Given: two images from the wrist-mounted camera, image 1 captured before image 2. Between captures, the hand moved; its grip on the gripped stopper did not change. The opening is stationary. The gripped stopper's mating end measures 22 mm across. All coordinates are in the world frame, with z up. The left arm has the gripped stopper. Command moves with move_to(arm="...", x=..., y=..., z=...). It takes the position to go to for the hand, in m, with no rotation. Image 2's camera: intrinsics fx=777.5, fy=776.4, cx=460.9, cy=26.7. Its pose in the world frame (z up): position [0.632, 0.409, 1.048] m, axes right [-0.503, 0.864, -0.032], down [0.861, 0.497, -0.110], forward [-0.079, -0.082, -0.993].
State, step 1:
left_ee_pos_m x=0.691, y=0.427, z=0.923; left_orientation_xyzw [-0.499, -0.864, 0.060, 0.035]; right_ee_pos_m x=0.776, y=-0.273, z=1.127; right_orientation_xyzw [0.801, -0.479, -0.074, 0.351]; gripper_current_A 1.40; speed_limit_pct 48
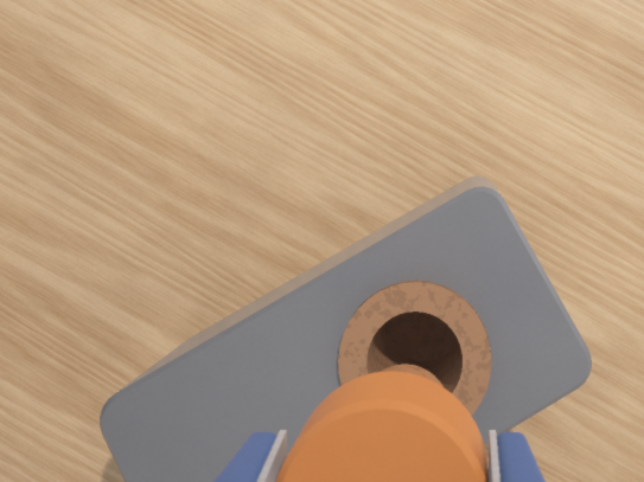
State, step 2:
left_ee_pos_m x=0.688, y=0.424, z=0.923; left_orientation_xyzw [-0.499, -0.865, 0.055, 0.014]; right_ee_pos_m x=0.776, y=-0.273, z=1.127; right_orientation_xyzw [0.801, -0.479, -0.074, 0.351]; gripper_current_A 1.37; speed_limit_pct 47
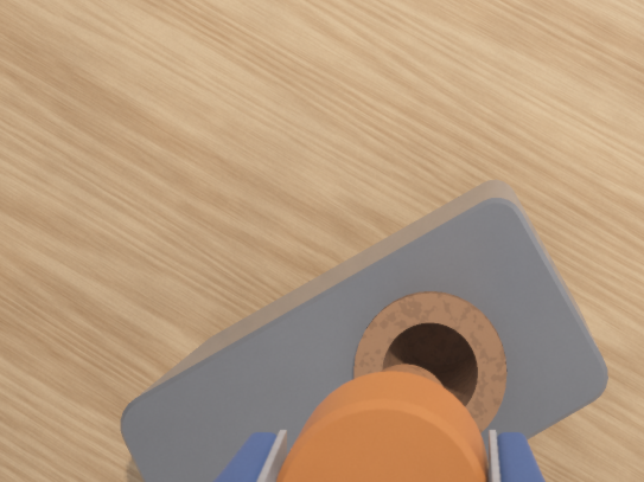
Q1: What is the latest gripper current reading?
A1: 1.37 A
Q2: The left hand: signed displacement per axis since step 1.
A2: x=-0.003, y=-0.003, z=0.000
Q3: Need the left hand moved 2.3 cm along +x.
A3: move_to(arm="left", x=0.711, y=0.424, z=0.923)
